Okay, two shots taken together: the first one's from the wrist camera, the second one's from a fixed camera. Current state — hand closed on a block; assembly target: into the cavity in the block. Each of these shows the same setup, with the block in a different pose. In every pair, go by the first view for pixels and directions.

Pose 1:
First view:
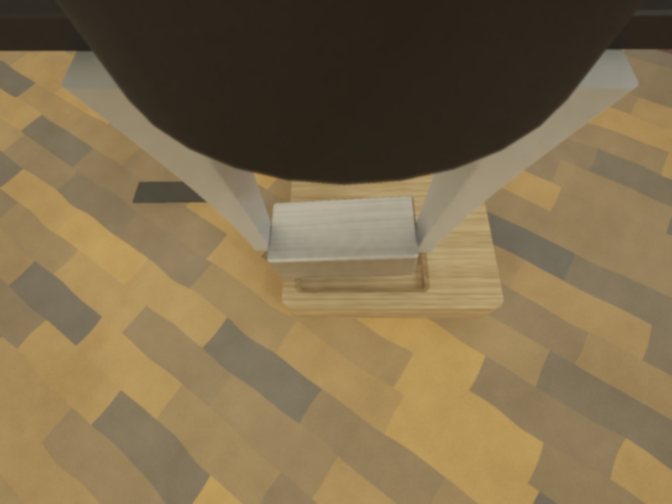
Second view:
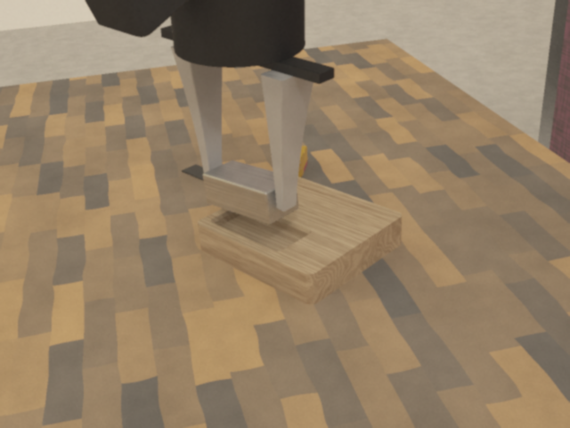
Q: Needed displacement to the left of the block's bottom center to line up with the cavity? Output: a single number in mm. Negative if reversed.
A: -6.8
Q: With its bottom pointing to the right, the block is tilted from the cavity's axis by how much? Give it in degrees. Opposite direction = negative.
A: 3.6
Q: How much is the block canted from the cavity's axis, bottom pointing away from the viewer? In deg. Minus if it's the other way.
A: -0.4
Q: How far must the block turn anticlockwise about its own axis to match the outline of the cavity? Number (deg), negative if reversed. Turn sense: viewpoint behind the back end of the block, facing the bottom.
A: 0.0
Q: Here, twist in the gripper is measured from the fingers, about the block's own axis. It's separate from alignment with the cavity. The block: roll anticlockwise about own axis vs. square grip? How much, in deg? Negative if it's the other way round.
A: 0.0
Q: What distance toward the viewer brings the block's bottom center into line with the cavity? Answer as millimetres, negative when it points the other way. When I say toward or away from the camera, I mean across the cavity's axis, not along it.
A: 0.9
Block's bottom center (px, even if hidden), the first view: (345, 249)
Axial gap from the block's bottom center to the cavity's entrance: 11.5 mm

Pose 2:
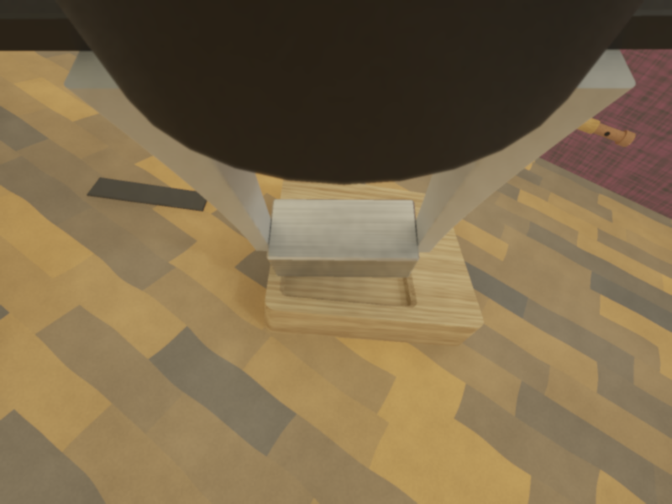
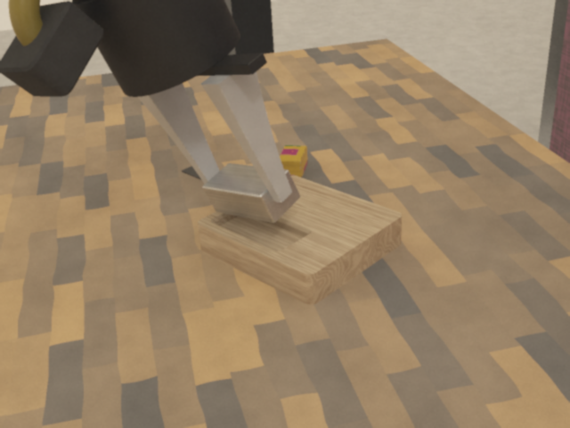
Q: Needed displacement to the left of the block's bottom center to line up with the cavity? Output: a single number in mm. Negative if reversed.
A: -6.6
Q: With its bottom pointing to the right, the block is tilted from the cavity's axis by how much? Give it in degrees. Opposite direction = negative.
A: 6.3
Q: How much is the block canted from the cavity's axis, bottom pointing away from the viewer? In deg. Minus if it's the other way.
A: 18.9
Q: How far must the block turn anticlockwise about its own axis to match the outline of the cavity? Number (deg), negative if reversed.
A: 0.0
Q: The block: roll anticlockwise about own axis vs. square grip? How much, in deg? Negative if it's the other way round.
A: 0.0
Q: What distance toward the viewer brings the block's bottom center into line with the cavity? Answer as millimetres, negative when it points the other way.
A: 2.4
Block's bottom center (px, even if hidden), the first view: (342, 249)
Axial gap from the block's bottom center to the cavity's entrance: 11.3 mm

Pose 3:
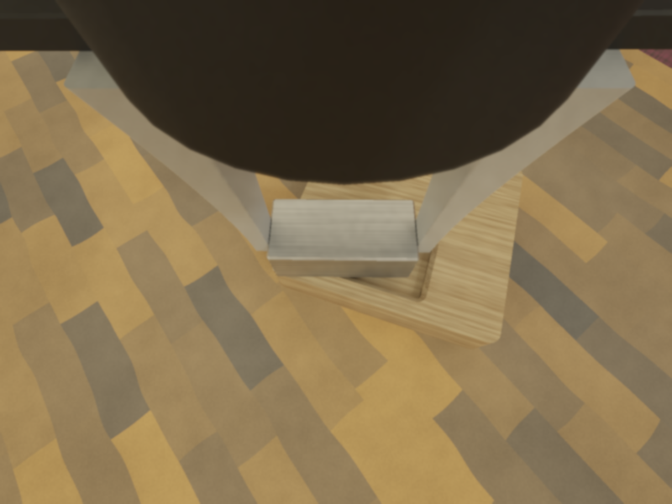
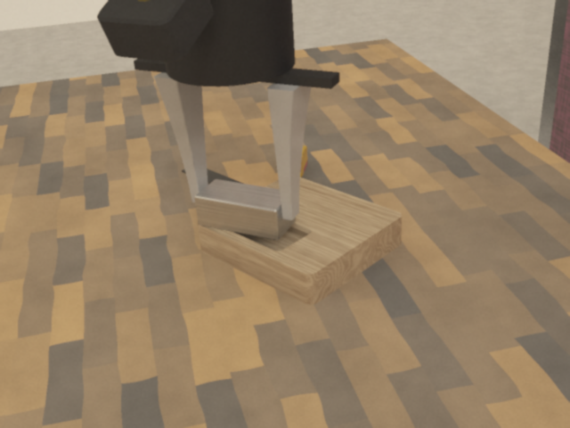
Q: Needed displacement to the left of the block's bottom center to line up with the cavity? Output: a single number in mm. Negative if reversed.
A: -9.4
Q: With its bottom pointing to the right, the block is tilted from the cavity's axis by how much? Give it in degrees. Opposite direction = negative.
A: 0.0
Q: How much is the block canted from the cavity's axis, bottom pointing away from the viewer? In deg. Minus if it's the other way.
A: 0.0
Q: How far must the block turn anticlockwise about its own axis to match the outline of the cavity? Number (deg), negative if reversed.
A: -17.9
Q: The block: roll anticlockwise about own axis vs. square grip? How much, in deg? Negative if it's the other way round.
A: 0.0
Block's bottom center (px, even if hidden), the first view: (342, 249)
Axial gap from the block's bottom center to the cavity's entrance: 0.2 mm

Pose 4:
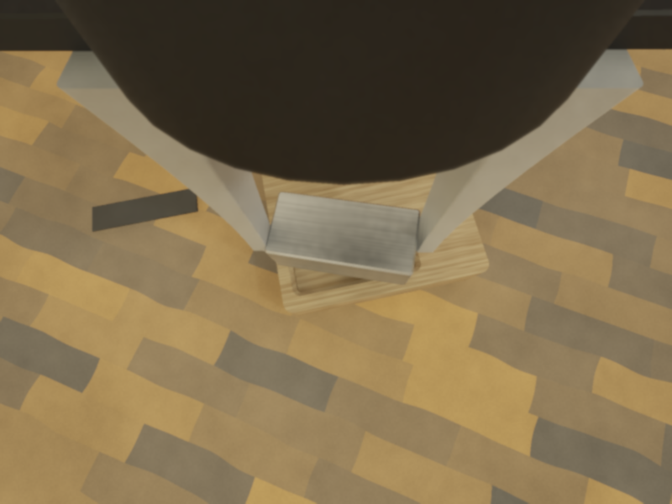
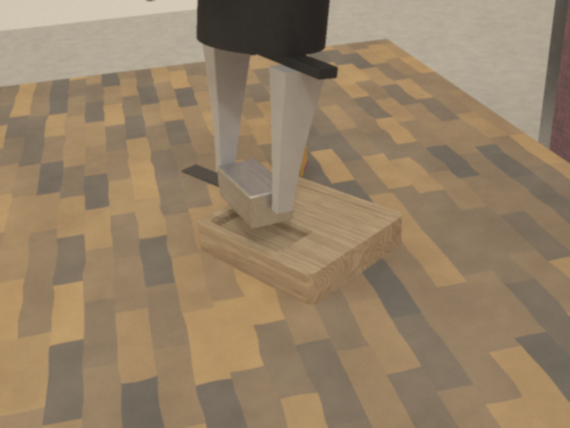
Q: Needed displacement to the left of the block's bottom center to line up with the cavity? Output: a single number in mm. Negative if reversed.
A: -3.2
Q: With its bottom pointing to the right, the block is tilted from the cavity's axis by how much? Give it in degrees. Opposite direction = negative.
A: 2.7
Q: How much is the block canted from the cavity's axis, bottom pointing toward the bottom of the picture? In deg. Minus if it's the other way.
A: 1.6
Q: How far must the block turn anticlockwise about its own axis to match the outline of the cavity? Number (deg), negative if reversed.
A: 22.0
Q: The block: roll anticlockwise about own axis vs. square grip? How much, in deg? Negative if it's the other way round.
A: -9.4
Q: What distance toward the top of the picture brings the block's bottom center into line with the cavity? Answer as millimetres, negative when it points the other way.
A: 0.6
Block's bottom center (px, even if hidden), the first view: (344, 246)
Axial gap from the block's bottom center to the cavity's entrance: 12.2 mm

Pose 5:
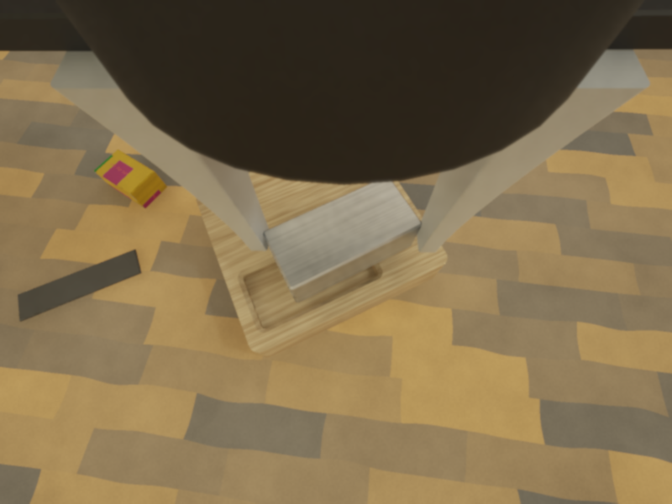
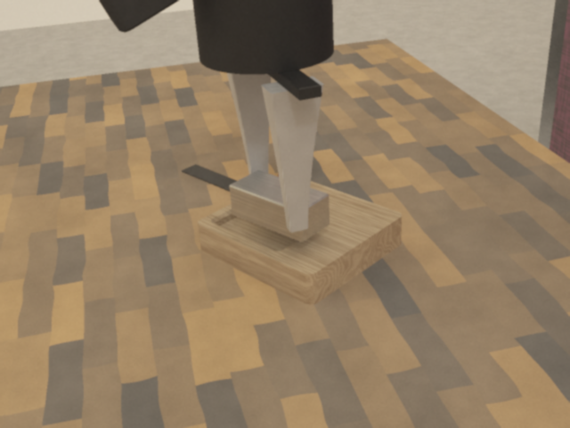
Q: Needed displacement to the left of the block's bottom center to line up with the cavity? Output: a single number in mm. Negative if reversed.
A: 15.7
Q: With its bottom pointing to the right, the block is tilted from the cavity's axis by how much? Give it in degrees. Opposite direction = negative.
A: -0.5
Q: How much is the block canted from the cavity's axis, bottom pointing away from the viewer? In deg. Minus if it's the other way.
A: 0.2
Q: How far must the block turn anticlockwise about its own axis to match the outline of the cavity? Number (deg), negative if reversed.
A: -2.1
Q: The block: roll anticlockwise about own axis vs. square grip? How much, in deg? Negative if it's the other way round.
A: 28.7
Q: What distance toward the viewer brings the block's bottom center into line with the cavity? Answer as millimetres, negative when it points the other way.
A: 6.9
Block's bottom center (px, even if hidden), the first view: (342, 249)
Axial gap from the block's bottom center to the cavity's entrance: 9.6 mm
